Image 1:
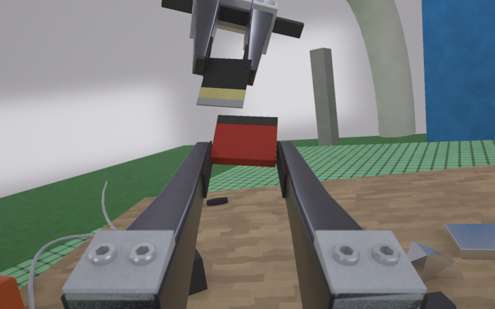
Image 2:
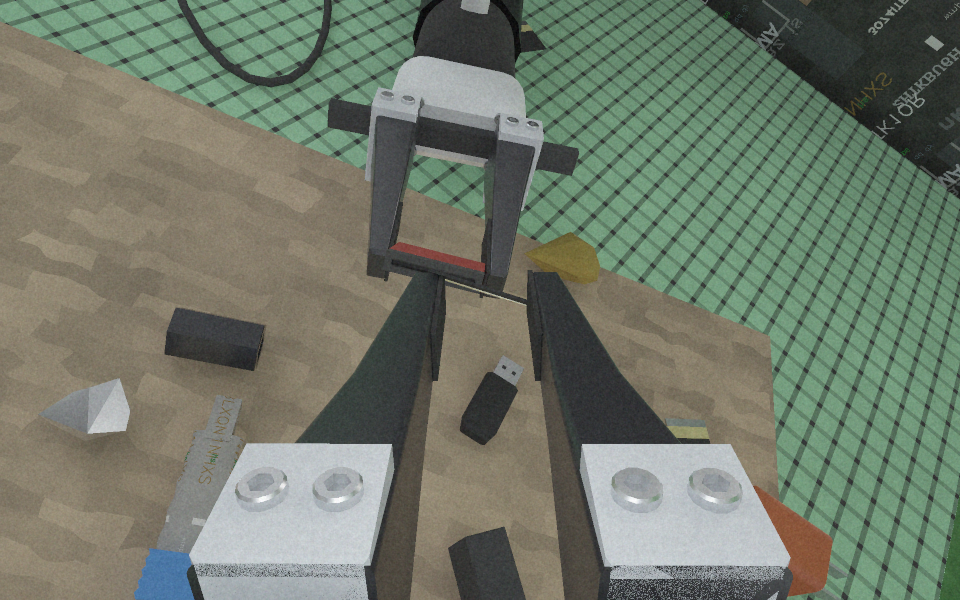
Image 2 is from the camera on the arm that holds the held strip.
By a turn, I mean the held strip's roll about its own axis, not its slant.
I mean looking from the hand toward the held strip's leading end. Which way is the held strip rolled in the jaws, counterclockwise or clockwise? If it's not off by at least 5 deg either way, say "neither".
clockwise
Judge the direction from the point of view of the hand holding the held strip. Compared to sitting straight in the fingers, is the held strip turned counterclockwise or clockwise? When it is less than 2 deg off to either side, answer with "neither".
clockwise
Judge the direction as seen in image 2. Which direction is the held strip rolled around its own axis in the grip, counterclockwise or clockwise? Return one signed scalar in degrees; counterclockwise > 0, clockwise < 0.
-18
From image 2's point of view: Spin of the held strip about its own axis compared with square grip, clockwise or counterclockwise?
clockwise
